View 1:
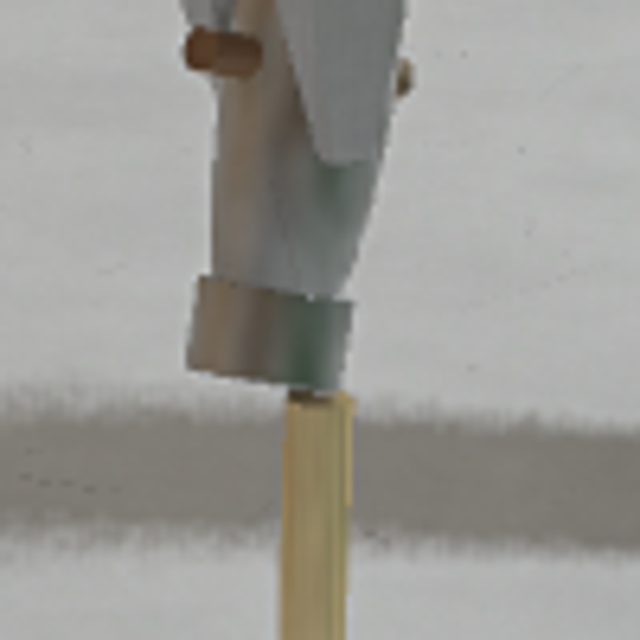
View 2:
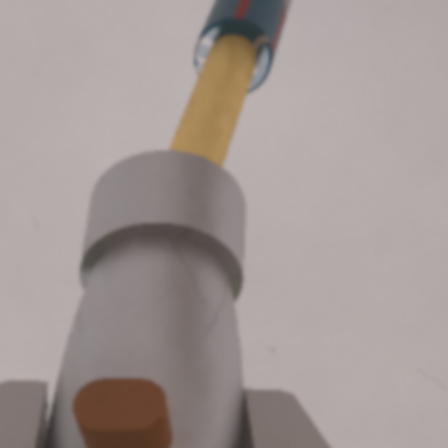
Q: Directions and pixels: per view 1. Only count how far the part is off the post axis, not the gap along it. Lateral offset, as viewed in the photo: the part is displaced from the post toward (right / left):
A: Left

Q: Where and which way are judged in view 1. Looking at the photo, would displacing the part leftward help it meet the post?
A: No

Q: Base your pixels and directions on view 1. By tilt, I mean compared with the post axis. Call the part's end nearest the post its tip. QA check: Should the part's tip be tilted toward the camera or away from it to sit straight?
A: The tip should be tilted 12.9° away from the camera.

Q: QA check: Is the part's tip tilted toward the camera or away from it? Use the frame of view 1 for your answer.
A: The tip is tilted 12.9° toward the camera.

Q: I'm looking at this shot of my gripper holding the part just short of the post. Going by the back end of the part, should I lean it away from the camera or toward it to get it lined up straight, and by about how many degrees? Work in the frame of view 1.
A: Toward the camera, 12.9°

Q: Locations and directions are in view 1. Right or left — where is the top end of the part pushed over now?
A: It is pushed over to the right.

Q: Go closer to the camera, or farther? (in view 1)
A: Farther.

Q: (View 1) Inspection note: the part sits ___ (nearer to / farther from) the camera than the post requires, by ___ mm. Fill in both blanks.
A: Nearer to, 2 mm
